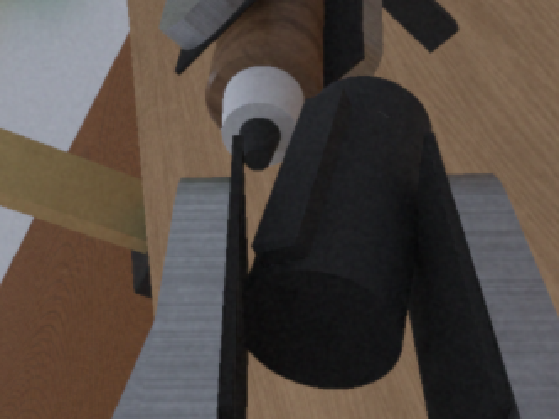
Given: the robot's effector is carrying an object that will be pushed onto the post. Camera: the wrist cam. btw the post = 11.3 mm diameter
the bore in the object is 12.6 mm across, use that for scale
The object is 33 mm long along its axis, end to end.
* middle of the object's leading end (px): (367, 130)
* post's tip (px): (257, 160)
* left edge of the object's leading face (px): (305, 122)
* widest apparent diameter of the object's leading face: 128 px
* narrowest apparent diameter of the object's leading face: 105 px
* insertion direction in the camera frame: [0.06, -0.61, 0.79]
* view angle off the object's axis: 34°
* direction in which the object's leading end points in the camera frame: [0.23, -0.60, 0.76]
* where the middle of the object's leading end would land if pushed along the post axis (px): (367, 123)
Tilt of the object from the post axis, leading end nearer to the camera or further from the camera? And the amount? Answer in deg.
0°
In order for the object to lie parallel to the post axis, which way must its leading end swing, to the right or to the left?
left
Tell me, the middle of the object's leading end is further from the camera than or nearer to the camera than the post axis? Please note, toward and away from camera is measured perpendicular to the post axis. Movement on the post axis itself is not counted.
nearer
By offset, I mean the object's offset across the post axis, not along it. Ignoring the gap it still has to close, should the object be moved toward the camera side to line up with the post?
No
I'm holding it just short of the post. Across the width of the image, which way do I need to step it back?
To the left.
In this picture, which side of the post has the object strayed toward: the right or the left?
It has strayed toward the right.
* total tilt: 10°
